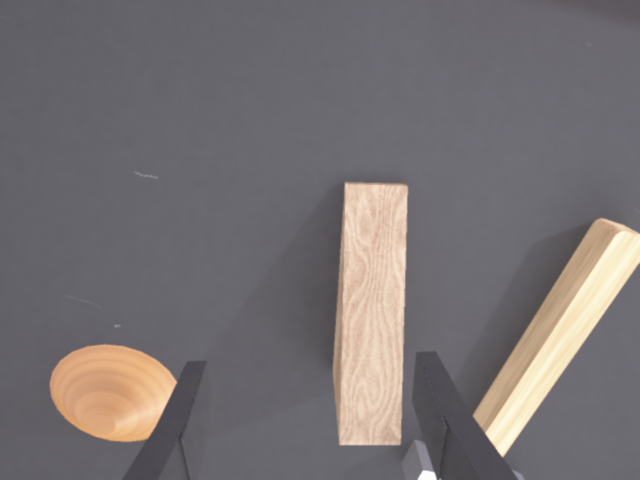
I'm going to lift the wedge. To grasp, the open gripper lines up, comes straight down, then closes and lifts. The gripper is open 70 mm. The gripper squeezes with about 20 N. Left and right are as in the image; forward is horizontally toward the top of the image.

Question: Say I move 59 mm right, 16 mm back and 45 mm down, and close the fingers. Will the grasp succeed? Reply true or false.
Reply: false

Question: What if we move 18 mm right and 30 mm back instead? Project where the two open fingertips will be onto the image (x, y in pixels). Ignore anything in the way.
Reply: (269, 446) and (455, 437)

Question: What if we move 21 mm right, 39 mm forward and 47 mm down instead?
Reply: (275, 227) and (445, 222)
